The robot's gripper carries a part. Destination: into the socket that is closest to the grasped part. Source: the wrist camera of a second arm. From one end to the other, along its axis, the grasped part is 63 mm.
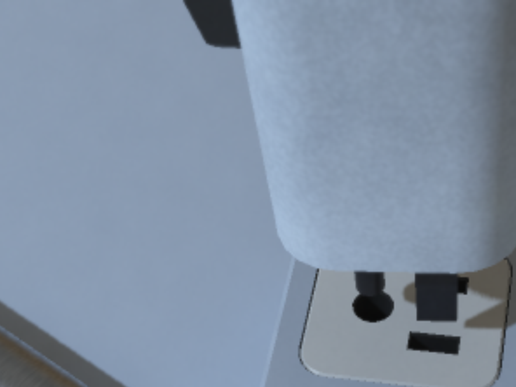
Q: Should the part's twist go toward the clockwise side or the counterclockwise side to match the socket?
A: clockwise
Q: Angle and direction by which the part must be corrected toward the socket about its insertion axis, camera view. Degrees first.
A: 4° clockwise
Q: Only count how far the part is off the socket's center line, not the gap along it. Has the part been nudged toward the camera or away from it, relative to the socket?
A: Toward it
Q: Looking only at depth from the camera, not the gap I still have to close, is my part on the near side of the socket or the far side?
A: It's on the near side.
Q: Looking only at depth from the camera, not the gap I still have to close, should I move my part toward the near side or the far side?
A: Toward the far side.
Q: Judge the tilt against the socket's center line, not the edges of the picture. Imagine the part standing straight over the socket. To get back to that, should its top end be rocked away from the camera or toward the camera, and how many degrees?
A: Toward the camera, 2 degrees.
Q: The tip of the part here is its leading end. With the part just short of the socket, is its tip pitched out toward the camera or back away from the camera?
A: Out toward the camera
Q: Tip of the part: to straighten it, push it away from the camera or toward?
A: Away
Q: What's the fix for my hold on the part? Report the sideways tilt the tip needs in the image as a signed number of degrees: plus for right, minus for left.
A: -2°
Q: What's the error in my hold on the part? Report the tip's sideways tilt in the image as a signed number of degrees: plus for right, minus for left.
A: 2°
